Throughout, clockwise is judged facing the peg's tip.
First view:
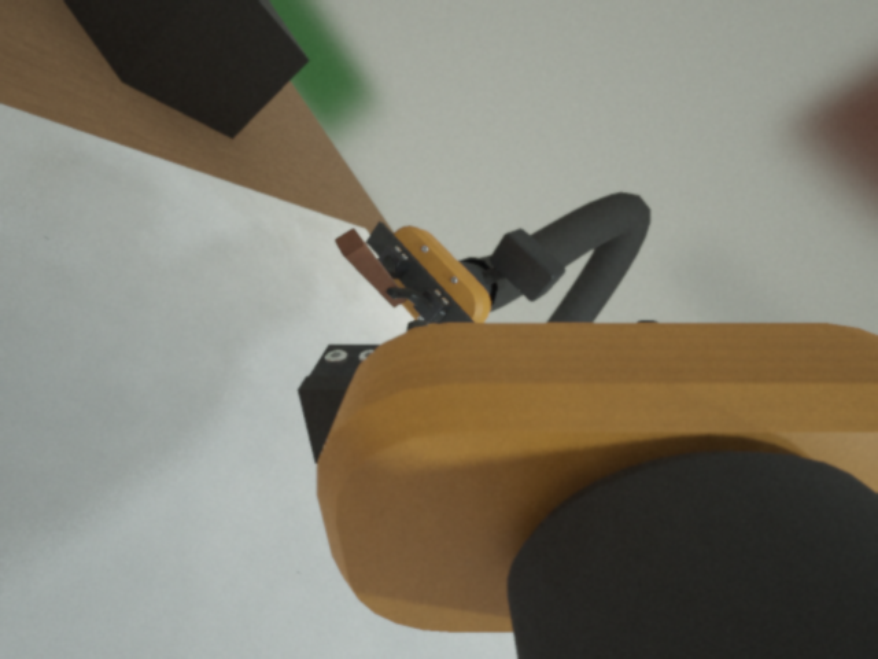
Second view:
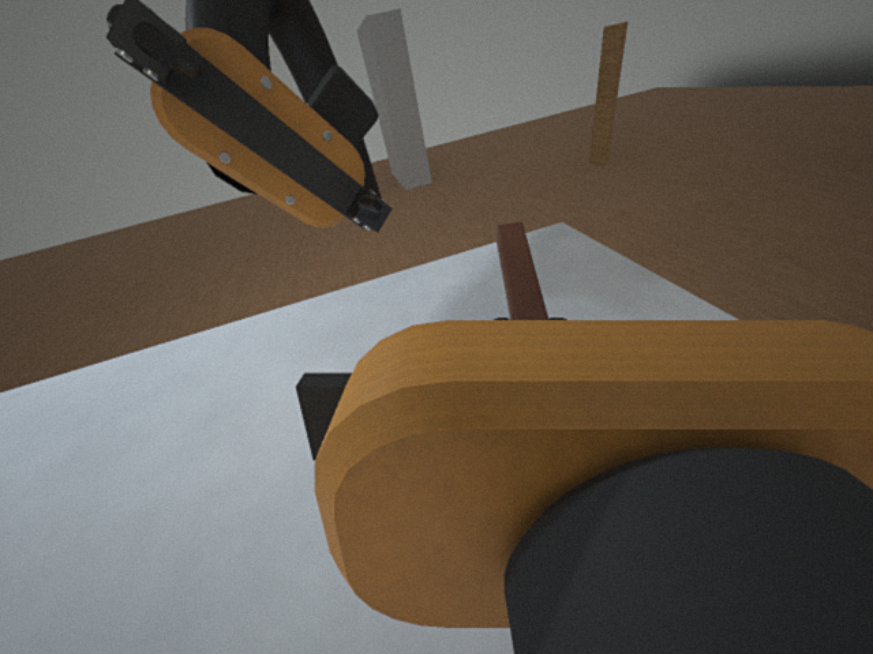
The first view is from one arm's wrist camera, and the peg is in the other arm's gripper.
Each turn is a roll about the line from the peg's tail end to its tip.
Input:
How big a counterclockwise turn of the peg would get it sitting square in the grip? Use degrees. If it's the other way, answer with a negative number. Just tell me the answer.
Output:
9.5

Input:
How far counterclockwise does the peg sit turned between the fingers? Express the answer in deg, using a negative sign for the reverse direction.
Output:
-9.5
